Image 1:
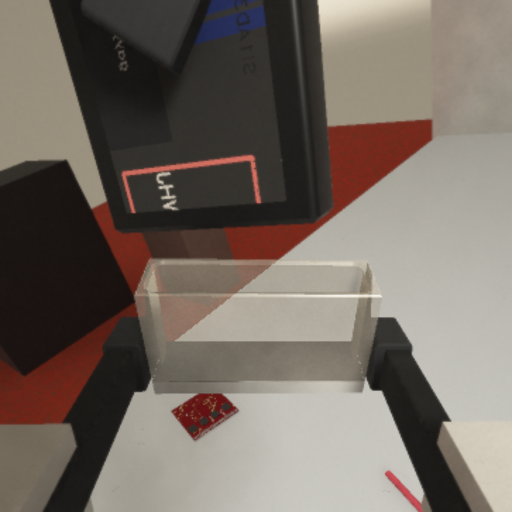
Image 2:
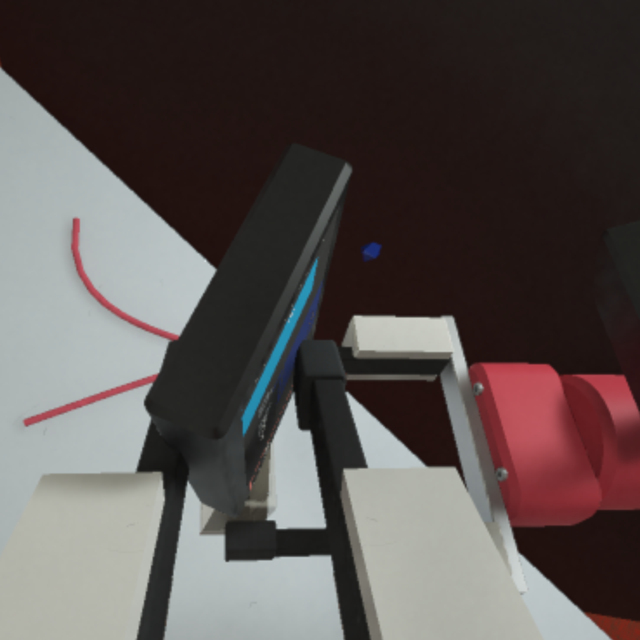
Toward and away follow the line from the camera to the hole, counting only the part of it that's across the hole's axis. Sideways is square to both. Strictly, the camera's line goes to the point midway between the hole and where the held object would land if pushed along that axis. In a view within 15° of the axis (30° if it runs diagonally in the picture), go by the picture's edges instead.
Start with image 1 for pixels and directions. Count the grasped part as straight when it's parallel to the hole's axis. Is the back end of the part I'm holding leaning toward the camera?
No.

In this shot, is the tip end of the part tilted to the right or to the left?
It's tilted to the right.

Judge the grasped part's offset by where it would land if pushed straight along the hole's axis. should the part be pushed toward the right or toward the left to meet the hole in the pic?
toward the right

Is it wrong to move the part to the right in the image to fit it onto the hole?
No
